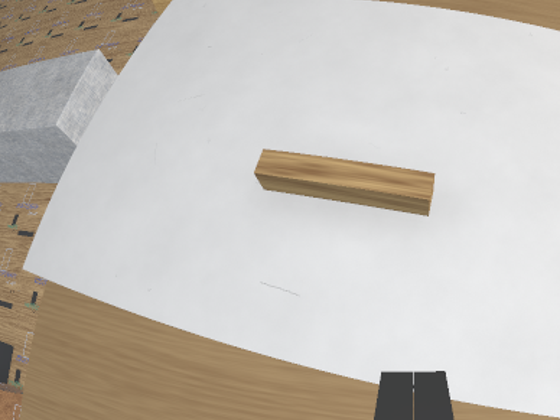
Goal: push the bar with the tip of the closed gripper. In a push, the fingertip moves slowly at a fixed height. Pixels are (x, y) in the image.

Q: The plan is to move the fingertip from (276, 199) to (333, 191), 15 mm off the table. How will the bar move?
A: It slides along with almost no turn.
